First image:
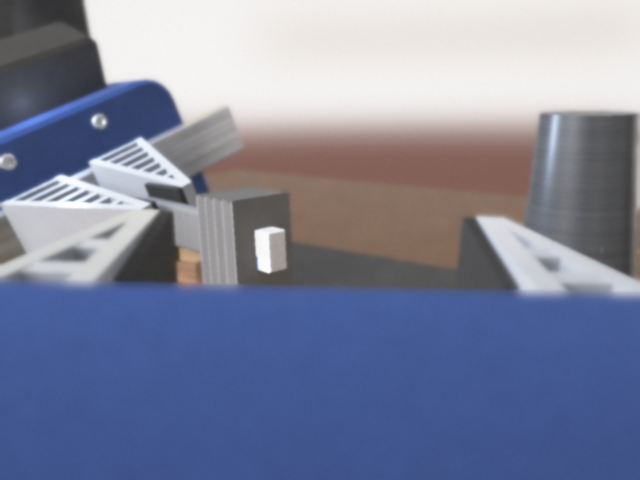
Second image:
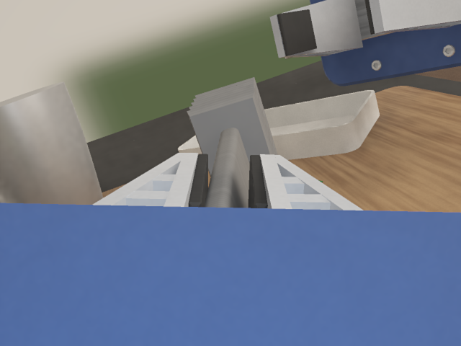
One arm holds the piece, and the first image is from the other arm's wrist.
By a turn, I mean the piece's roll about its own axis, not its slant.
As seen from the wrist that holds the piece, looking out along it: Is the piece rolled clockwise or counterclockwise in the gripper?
Counterclockwise

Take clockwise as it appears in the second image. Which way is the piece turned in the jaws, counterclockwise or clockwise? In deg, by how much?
19° counterclockwise

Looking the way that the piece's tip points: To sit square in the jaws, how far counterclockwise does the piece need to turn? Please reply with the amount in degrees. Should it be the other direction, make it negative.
-19
